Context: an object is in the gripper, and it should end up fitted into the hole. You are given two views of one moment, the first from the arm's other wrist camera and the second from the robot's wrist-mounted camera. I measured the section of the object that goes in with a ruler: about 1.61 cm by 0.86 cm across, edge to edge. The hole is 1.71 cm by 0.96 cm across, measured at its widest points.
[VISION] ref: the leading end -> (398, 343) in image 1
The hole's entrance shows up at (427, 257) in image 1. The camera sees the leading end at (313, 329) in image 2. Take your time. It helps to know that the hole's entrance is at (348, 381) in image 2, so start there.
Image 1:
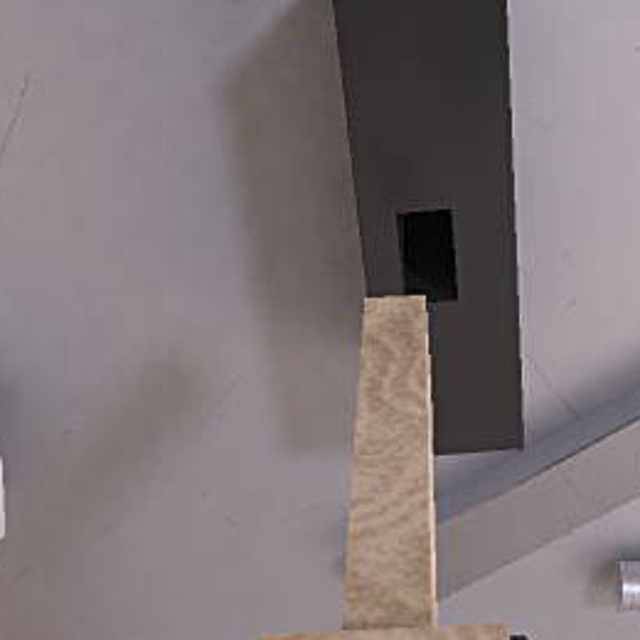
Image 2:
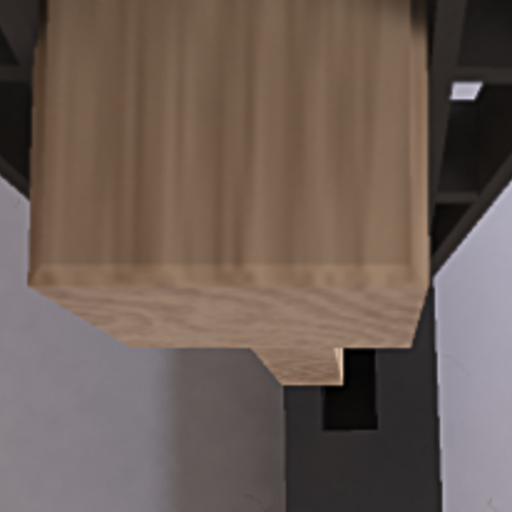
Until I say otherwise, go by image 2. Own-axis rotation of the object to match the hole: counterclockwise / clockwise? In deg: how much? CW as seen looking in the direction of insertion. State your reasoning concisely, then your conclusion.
Across its leading end, its midline runs from (287, 329) to (339, 329)
Matched to the hole, that would run from (287, 330) to (339, 328)
So it's rolled about 2° clockwise
=> Counterclockwise, 2 degrees
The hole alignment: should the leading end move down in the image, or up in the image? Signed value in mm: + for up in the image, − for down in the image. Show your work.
Leading end at (313, 329), hole at (348, 381)
Gap along the axis ≈ 36.5 mm
Pushed straight in, it lands at (320, 369)
Its miss has a component of 12.5 px up in the image
Scale that way ≈ 5.71 px/mm
Offset = 12.5 / 5.71 = 2.2 mm
=> -2.2
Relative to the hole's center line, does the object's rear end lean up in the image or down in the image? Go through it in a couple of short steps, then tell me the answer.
Leading end at (313, 329)
50 mm back along its center line: (289, 261)
If it were straight, that would be at (295, 236)
The difference has a component of 25.1 px down in the image
At about 9.72 px/mm, that's 25.1 / 9.72 = 2.6 mm
Its rear end leans asin(2.6 / 50) = 3° that way, so its leading end points up in the image
=> Down
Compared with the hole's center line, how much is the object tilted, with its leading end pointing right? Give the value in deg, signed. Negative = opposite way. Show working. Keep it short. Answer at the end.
Leading end at (313, 329)
50 mm back along its center line: (289, 261)
If it were straight, that would be at (295, 236)
The difference has a component of 6.1 px left
At about 10.01 px/mm, that's 6.1 / 10.01 = 0.6 mm
Its rear end leans asin(0.6 / 50) = 1° that way, so its leading end points right
=> 1
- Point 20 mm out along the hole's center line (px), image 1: (430, 307)
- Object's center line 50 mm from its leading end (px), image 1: (394, 569)
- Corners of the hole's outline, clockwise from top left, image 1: (395, 213), (451, 208), (458, 300), (404, 305)
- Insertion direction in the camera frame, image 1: [-0.01, -0.54, 0.84]
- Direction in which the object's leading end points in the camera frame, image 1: [0.00, -0.59, 0.81]
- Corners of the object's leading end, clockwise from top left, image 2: (287, 278), (339, 278), (339, 381), (287, 381)
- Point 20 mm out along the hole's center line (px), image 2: (347, 363)
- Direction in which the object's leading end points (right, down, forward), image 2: [0.00, 0.11, 0.99]
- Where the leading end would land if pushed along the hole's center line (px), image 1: (399, 247)
